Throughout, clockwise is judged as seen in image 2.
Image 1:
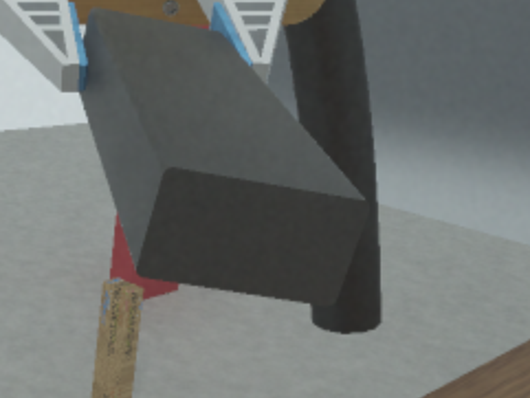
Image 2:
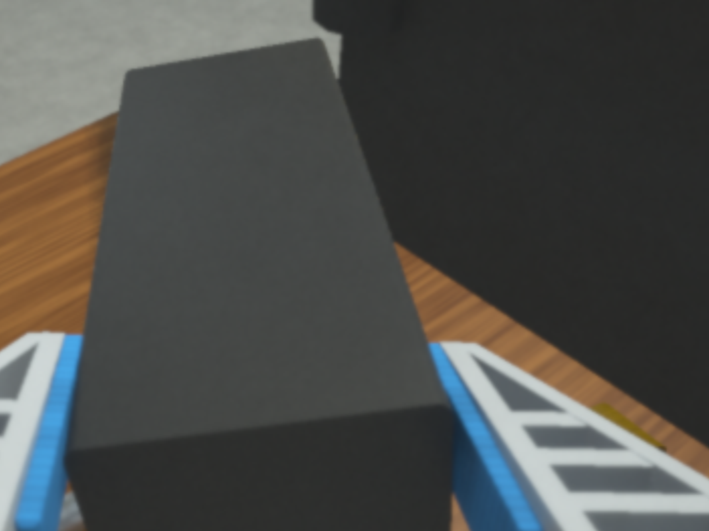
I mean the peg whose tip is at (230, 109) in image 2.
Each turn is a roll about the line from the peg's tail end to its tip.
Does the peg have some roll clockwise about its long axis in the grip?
No
